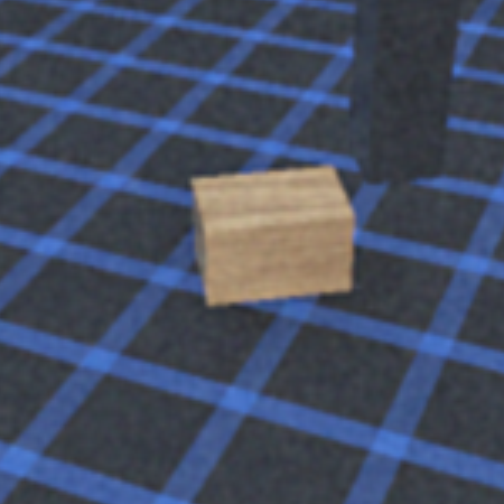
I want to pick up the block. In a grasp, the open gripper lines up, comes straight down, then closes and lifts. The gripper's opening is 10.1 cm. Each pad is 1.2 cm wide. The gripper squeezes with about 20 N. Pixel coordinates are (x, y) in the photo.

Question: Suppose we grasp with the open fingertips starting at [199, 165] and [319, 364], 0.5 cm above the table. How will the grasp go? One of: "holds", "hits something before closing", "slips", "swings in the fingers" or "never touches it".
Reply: holds
